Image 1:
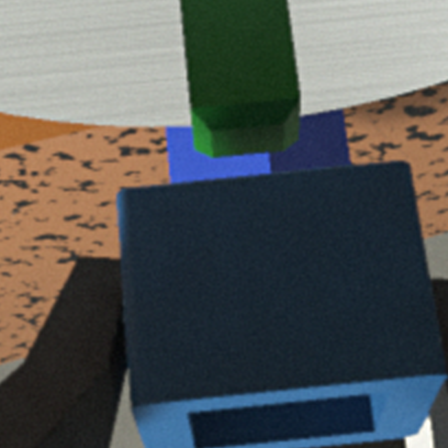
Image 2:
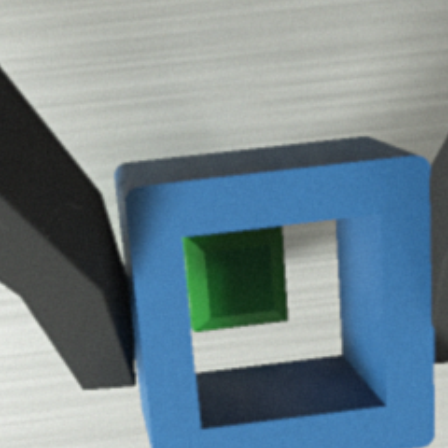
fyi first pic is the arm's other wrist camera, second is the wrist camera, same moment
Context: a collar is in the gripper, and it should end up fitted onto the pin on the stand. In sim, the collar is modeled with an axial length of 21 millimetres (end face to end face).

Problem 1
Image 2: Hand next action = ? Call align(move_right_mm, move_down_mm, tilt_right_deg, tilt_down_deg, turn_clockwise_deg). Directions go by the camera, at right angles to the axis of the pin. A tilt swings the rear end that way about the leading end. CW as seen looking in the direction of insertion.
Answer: align(-0.3, 1.8, 0, 0, 0)
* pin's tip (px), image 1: (248, 141)
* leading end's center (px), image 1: (262, 221)
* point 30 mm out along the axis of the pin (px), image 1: (280, 423)
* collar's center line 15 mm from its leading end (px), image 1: (280, 365)
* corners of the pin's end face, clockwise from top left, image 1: (211, 131), (284, 124), (283, 151), (213, 158)
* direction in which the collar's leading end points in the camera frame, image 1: [-0.09, -0.88, 0.47]
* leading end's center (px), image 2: (255, 282)
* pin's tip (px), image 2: (239, 282)
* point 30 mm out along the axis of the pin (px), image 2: (283, 342)
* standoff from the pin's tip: 9.7 mm
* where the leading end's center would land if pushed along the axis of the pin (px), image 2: (242, 266)
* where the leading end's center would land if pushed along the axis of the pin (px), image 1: (252, 134)
